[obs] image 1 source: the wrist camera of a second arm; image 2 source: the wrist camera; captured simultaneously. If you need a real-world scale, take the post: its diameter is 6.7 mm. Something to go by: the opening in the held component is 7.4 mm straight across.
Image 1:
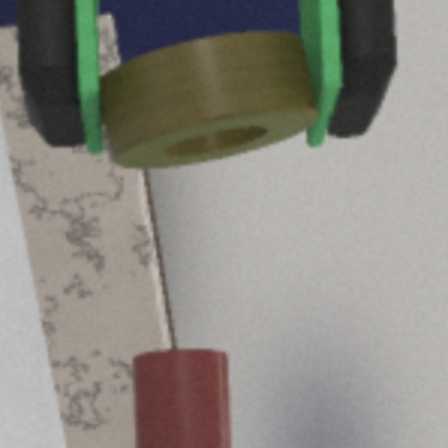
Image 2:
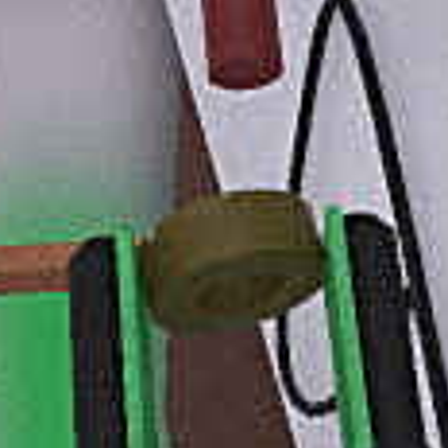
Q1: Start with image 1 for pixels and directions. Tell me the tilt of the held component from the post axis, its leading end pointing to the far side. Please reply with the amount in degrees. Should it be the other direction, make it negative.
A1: 6

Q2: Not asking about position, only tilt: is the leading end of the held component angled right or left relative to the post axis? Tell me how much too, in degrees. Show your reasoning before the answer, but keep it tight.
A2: Leading end at [215, 141]
10 mm back along its center line: [185, 1]
If it were straight, that would be at [208, 3]
The difference has a component of 23.0 px left
At about 14.31 px/mm, that's 23.0 / 14.31 = 1.6 mm
Its back end leans asin(1.6 / 10) = 9° that way, so its leading end points right
So: 9 degrees right

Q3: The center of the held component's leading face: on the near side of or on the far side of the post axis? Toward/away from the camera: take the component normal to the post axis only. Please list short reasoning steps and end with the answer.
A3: Image 1: leading end at [215, 141], post at [179, 357]
Image 2: leading end at [223, 233], post at [245, 73]
Let g be the gap along the axis, d the offset away from image 1's camera, and s the offset to the right in image 1
s ≈ 3.2 mm
In image 1 it looks 14.9 mm out along the axis: 0.98 g - 0.18 d = 14.9
In image 2 it looks 12.7 mm out along the axis: 0.9 g + 0.44 d - 0.03 s = 12.7
Solving: g = 14.9 mm, d = -1.5 mm
So: Near side
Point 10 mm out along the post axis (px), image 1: [173, 216]
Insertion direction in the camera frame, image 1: [0.05, 0.99, -0.10]
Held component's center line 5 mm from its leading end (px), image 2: [239, 288]
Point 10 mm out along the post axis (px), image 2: [257, 180]
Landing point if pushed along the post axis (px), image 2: [208, 69]
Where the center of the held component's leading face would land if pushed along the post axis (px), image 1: [226, 351]
